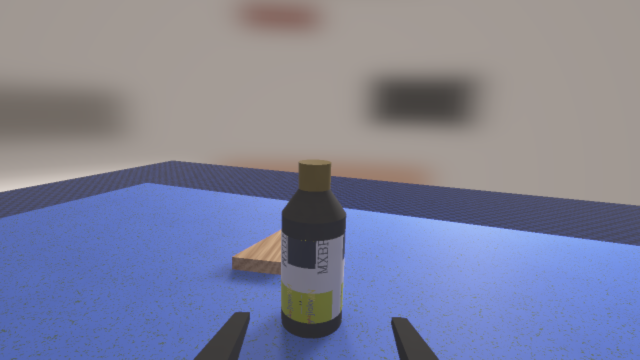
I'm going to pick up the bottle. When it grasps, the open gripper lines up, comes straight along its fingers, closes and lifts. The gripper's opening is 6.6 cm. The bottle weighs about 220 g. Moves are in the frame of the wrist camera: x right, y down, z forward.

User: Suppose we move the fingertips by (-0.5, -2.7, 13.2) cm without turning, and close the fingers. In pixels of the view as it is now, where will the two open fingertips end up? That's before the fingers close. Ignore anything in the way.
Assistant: (277, 222) and (353, 224)

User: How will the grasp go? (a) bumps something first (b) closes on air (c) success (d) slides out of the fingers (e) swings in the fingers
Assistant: c

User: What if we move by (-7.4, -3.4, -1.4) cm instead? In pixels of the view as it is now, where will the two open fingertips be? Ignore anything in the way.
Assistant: (70, 249) and (223, 254)

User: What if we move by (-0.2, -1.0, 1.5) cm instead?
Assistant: (252, 284) and (381, 288)
